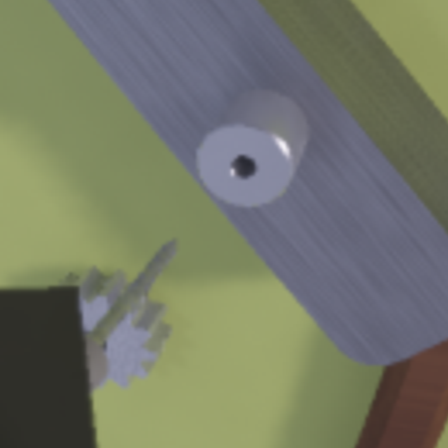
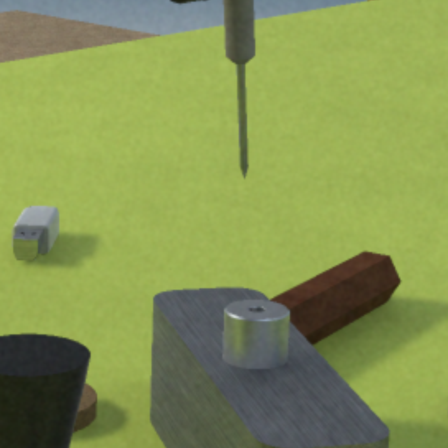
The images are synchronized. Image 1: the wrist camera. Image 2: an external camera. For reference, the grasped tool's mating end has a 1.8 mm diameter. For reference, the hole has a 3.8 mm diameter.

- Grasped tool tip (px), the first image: (177, 239)
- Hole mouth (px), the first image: (243, 167)
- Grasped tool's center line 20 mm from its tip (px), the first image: (110, 321)
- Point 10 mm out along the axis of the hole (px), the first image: (224, 202)
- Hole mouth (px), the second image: (257, 309)
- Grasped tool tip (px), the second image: (244, 178)
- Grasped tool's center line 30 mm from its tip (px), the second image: (240, 44)
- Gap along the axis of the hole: 31.8 mm
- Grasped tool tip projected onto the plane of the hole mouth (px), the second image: (238, 319)
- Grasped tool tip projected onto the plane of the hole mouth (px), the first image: (249, 116)
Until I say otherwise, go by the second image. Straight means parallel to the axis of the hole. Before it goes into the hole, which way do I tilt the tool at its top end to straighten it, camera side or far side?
Far side
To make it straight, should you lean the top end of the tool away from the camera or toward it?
away
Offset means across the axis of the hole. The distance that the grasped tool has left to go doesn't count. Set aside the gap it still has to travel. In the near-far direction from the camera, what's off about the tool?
It's too near the camera.
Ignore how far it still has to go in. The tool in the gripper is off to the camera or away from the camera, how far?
To the camera, 7.7 mm.
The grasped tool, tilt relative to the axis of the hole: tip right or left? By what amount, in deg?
Right, 4°
